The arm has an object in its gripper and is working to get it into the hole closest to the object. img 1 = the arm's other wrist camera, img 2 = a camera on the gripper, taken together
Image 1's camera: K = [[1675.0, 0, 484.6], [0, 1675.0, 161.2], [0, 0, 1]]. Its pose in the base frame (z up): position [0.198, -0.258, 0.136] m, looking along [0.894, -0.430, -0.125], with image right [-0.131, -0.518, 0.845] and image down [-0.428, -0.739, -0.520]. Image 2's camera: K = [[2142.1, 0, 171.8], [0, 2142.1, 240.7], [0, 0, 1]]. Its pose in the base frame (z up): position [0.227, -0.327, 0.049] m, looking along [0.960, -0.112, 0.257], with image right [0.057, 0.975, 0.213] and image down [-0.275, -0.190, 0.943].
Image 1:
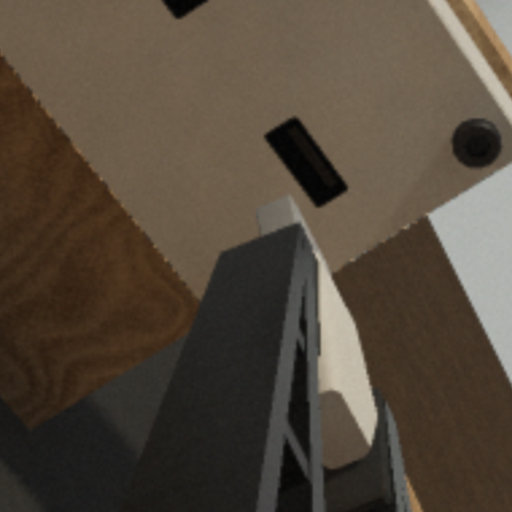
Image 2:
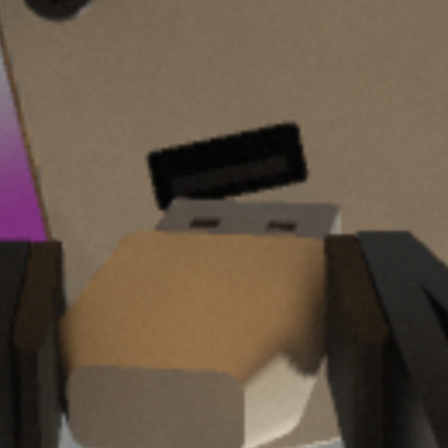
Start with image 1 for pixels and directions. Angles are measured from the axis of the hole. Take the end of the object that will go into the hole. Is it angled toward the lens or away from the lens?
Toward the lens
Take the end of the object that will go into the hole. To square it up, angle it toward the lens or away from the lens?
Away from the lens
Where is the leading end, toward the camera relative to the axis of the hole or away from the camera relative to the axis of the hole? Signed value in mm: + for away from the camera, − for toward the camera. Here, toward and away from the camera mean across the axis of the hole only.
-1
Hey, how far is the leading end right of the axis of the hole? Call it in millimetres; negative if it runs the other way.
-2
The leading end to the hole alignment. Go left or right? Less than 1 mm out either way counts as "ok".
Right
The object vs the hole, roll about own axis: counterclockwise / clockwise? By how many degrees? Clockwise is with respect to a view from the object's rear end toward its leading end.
11 deg clockwise
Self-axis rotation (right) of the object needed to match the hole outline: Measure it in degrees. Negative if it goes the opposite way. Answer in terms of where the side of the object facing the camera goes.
-11
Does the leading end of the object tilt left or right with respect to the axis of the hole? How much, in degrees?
7 deg left
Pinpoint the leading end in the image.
(292, 238)
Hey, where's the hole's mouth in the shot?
(306, 162)
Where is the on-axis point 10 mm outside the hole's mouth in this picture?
(306, 192)
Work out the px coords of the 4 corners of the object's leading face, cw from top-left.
(254, 207), (290, 192), (329, 267), (294, 281)
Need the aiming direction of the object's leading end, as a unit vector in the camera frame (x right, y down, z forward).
[-0.21, -0.54, 0.82]
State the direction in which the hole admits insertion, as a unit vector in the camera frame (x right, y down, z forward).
[-0.10, -0.38, 0.92]
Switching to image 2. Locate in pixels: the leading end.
(258, 230)
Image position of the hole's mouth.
(227, 166)
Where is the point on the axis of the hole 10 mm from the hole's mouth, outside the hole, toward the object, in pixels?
(231, 196)
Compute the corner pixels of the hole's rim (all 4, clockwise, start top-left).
(144, 152), (297, 119), (310, 181), (158, 213)
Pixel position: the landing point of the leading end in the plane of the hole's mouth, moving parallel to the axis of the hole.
(243, 151)
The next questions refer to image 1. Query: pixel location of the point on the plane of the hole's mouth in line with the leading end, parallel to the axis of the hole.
(294, 157)
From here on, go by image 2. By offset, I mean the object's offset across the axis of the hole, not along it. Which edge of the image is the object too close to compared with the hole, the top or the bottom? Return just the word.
top
